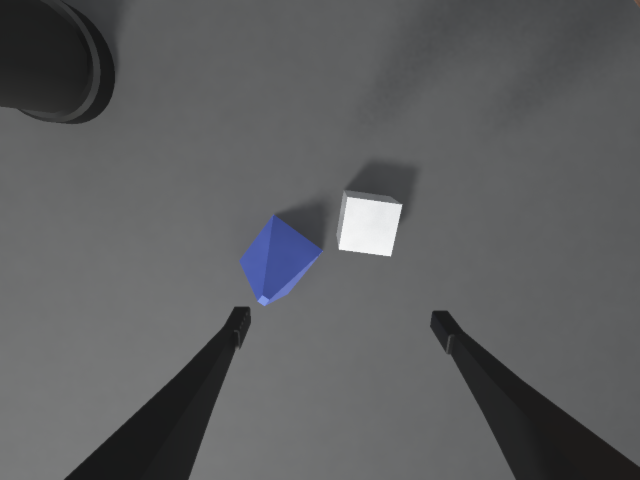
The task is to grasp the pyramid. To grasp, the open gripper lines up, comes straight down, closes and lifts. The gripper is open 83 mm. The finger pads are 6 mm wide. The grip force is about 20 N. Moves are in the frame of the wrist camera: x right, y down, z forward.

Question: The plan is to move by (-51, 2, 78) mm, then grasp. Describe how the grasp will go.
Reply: It's held firmly, and lifts cleanly.
